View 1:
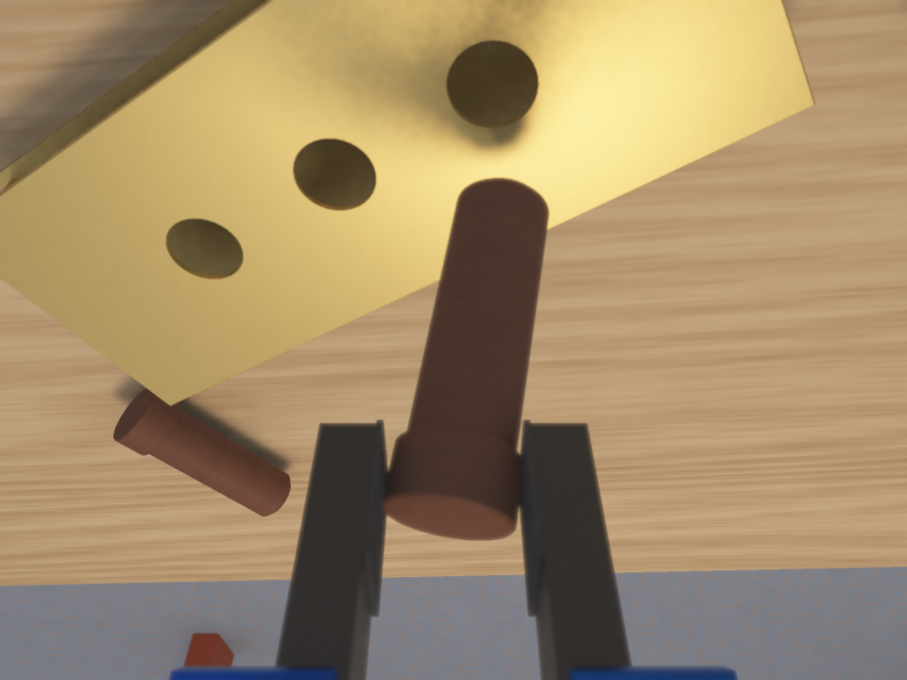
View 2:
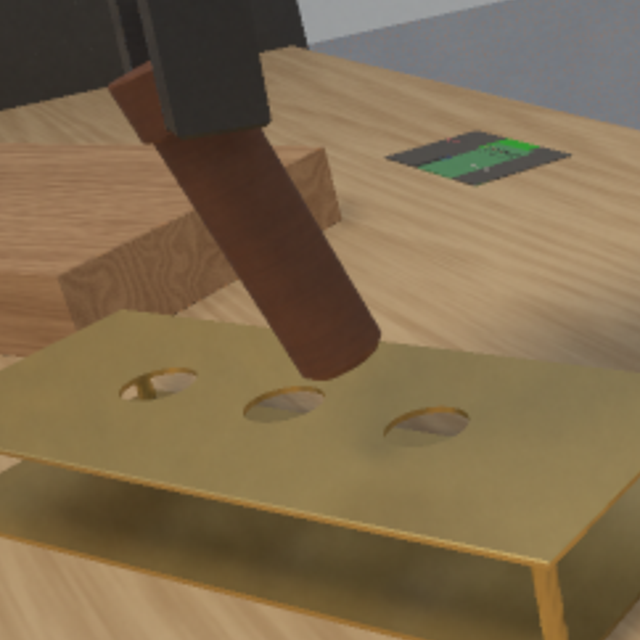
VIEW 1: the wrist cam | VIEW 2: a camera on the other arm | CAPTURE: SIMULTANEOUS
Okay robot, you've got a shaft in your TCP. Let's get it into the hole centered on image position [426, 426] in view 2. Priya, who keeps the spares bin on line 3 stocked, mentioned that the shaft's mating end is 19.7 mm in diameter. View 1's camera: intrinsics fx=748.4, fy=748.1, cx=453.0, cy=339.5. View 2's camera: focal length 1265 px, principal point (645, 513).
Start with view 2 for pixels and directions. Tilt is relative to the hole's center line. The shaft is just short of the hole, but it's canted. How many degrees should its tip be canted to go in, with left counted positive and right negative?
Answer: +17°
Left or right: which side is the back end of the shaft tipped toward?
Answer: Left
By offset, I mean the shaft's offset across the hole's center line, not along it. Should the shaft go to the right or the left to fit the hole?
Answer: It should go to the right.
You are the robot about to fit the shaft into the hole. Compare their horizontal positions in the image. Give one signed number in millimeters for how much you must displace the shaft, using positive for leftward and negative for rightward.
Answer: -14.0 mm
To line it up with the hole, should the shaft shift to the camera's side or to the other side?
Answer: the other side
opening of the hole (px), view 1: (492, 86)
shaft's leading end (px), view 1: (503, 203)
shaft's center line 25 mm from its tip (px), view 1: (486, 301)
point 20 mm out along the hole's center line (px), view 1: (492, 132)
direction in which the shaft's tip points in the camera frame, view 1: [0.17, -0.86, 0.49]
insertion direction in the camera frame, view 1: [0.03, -0.70, 0.71]
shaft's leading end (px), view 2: (346, 360)
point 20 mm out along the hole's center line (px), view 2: (408, 347)
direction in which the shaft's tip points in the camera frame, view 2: [0.40, 0.78, 0.48]
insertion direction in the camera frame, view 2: [0.11, 0.85, 0.51]
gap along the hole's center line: 22.4 mm
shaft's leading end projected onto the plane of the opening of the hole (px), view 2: (368, 451)
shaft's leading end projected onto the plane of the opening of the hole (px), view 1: (502, 148)
